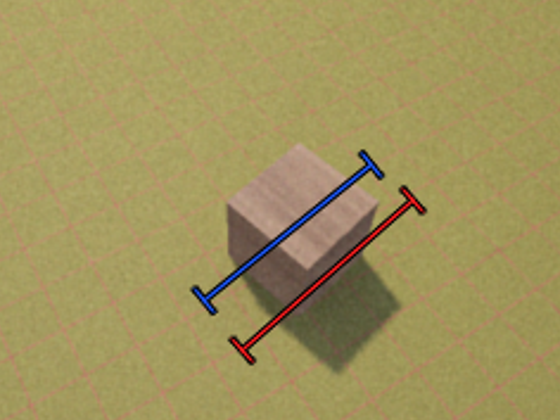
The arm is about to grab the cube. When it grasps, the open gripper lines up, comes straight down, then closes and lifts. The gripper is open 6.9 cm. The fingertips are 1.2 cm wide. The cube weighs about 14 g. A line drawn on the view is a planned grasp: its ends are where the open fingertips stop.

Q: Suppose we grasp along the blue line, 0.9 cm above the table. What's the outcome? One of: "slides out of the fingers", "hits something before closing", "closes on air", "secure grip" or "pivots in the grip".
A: secure grip
